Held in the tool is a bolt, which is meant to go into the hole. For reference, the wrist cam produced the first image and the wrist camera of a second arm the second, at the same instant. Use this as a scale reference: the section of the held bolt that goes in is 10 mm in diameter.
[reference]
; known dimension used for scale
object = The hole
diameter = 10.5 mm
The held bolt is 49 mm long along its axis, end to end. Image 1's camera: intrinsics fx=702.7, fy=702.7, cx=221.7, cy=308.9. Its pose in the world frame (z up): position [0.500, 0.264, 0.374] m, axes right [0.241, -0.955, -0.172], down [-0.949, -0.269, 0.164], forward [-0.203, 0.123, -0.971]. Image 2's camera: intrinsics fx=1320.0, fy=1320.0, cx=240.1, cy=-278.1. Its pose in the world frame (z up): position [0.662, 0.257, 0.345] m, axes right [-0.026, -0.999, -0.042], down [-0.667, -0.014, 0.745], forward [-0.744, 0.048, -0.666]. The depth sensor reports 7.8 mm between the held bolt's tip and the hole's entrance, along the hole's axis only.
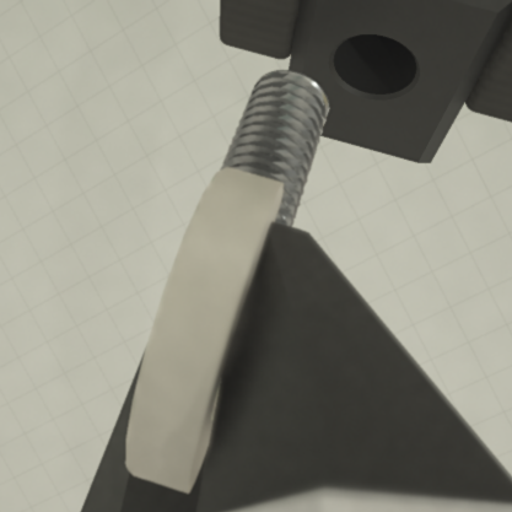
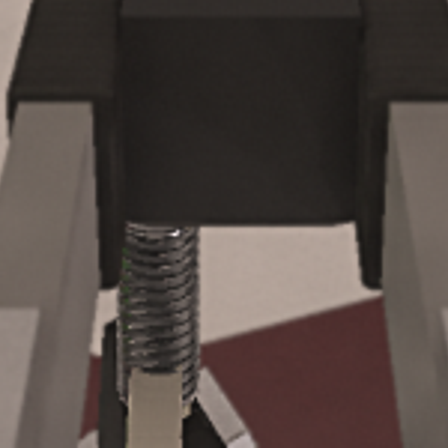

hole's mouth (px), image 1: [373, 68]
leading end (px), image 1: [290, 99]
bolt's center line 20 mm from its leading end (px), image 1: [245, 226]
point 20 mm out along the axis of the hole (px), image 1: [335, 201]
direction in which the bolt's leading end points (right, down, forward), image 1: [0.29, -0.84, 0.46]
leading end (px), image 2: [158, 210]
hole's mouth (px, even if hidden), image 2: [232, 153]
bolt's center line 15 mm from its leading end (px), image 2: [158, 328]
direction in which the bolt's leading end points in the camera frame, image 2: [0.00, -0.99, -0.15]
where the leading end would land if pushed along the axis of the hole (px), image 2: [156, 153]
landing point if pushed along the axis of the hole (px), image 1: [306, 51]
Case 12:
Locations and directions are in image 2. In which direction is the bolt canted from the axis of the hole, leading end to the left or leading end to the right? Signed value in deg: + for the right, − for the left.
0.6
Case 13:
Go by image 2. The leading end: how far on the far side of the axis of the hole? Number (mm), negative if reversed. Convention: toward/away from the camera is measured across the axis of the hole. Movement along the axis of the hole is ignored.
0.4
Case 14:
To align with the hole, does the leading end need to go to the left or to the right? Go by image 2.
right
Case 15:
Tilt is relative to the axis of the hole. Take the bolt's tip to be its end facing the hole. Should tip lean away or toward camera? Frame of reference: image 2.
toward
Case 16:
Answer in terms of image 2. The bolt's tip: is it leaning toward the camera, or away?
away
